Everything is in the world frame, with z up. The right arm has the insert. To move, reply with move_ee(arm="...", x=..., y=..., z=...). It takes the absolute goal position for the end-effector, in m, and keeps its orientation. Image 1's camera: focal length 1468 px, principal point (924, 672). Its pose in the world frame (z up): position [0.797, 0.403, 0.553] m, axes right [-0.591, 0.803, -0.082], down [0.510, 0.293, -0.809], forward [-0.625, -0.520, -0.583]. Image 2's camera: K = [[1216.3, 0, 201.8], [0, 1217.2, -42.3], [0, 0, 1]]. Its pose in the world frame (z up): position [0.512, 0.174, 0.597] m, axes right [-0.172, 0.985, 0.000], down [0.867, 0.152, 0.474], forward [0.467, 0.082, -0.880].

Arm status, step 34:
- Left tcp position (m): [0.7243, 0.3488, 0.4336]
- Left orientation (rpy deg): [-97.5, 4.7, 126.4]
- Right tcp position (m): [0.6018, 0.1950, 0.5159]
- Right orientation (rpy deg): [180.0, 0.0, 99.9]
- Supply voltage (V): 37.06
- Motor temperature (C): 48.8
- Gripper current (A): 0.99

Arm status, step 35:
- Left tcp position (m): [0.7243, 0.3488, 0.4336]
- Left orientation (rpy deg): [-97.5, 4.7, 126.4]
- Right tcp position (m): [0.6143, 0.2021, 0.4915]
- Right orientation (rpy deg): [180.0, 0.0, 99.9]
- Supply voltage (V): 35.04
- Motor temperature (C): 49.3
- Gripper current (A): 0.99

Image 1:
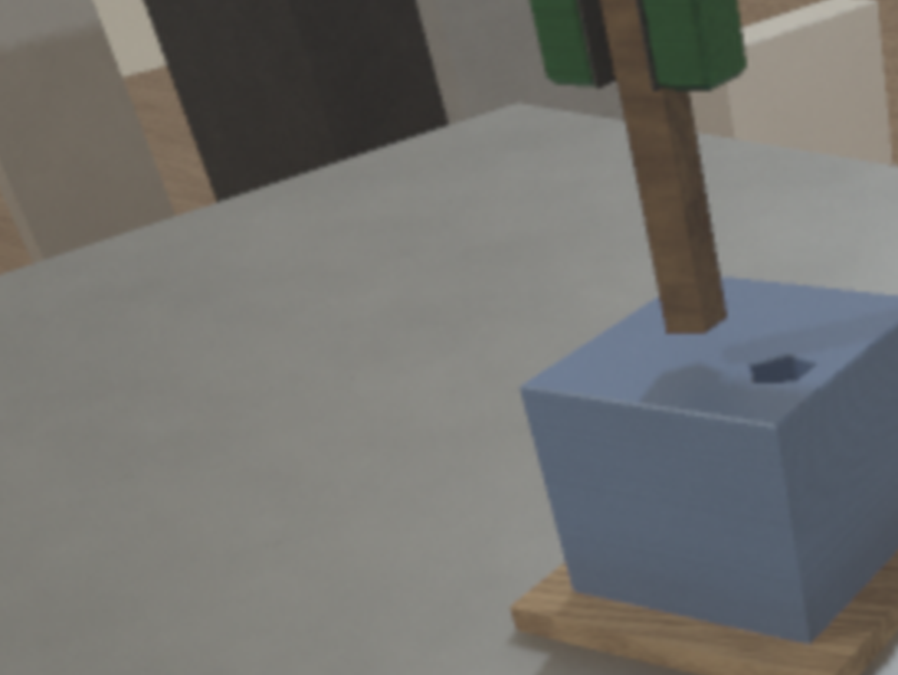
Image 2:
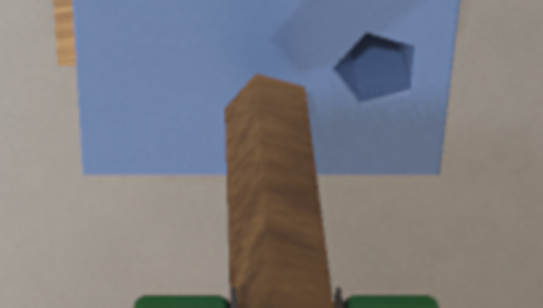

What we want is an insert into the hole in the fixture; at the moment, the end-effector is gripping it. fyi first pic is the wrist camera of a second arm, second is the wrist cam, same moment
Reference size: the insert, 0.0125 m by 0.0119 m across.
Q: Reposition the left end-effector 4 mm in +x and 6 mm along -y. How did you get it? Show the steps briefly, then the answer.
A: Now at [0.7243, 0.3488, 0.4336]
Move by [0.0040, -0.0060, 0.0000]
x: 0.7243 + 0.0040 = 0.7283
y: 0.3488 - 0.0060 = 0.3428
z: 0.4336 + 0.0000 = 0.4336
Answer: move_ee(arm="left", x=0.7283, y=0.3428, z=0.4336)
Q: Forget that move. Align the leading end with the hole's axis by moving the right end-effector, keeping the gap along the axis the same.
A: move_ee(arm="right", x=0.6098, y=0.2187, z=0.4915)
